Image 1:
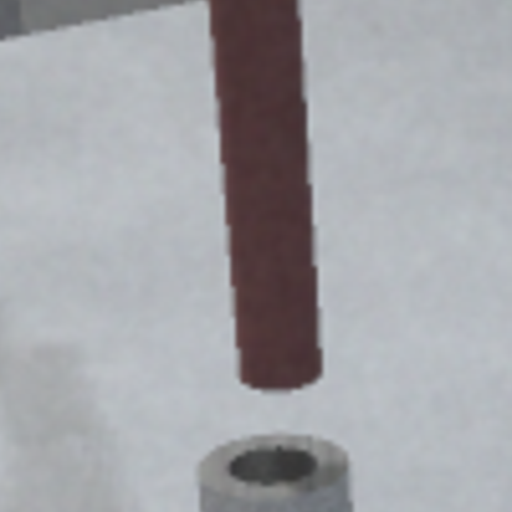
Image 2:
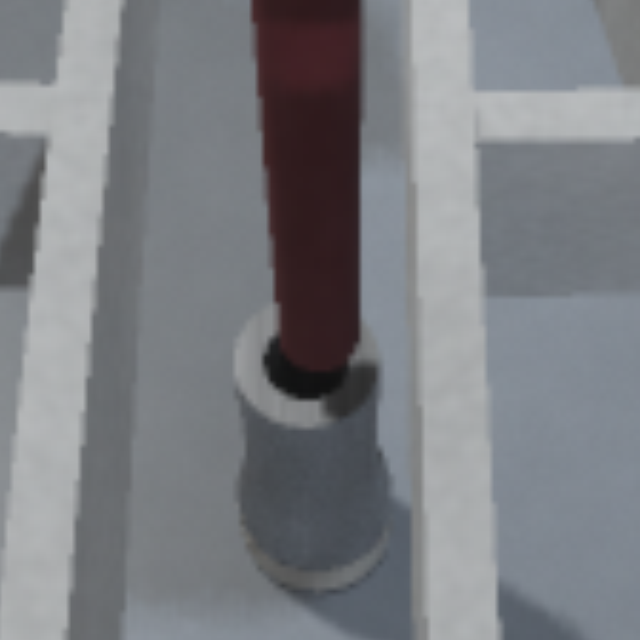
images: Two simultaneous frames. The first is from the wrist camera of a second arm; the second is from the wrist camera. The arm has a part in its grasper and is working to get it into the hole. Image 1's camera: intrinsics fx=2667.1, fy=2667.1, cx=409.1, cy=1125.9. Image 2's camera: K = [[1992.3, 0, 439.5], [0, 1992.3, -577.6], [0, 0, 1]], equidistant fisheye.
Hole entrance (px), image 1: [273, 465]
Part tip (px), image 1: [280, 374]
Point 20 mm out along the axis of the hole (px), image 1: [259, 279]
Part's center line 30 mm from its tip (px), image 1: [259, 73]
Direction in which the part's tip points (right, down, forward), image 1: [0.04, 0.78, 0.62]
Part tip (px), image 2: [319, 335]
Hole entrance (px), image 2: [306, 361]
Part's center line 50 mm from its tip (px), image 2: [310, 118]
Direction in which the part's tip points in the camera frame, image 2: [-0.04, 0.75, 0.67]
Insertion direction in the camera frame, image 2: [-0.04, 0.75, 0.67]
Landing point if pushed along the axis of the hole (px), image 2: [320, 368]
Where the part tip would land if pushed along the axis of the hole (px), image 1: [287, 468]
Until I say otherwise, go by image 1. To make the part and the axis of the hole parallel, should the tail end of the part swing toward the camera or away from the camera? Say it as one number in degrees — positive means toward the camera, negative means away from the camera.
0
